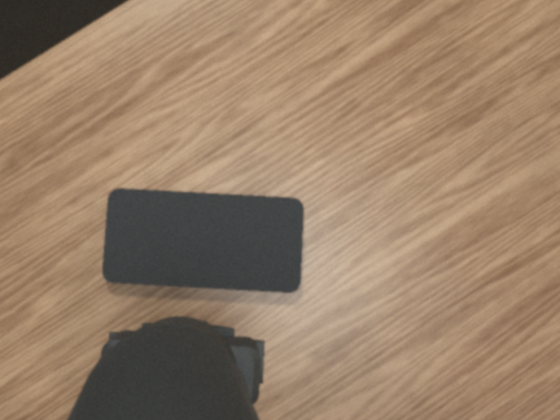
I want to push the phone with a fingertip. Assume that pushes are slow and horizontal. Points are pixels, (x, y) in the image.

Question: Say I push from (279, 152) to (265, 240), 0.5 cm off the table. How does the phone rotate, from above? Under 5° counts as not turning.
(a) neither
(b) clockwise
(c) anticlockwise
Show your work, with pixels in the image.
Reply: In the image, it goes mostly down.
The center of mass is at (203, 240).
The push's line passes right of the center of mass.
Pushing down, right of the center of mass, turns it clockwise.
Answer: b
